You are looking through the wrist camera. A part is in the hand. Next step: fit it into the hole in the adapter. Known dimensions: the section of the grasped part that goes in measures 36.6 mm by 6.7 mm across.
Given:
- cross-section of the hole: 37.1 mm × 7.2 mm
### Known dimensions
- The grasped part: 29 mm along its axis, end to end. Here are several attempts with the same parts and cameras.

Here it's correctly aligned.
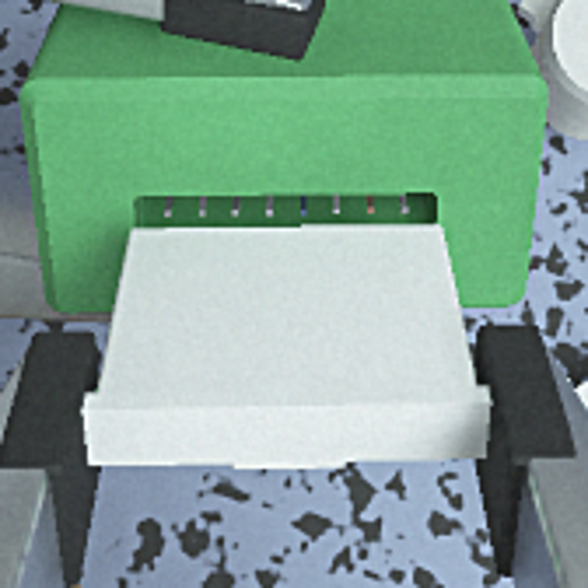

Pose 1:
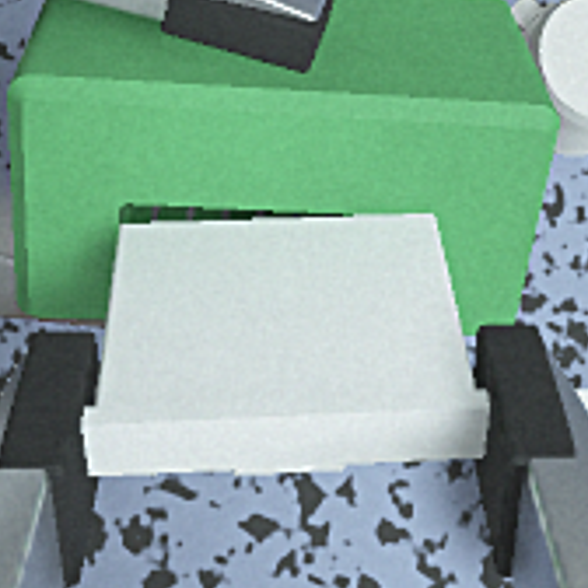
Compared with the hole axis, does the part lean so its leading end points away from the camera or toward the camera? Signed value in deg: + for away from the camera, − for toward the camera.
-3.0
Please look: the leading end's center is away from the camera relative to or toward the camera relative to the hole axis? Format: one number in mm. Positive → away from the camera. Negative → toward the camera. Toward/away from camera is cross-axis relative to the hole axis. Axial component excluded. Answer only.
0
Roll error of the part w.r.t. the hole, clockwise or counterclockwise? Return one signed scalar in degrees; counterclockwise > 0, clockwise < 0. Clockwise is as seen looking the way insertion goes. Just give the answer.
4.9
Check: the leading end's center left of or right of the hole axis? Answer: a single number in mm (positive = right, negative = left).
0
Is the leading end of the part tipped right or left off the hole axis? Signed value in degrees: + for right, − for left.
-1.3
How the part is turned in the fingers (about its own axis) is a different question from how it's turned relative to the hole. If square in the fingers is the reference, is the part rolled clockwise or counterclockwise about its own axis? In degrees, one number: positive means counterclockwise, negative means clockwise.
-0.1
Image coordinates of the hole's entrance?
[278, 236]
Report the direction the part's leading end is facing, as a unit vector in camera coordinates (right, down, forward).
[-0.07, -0.51, 0.86]
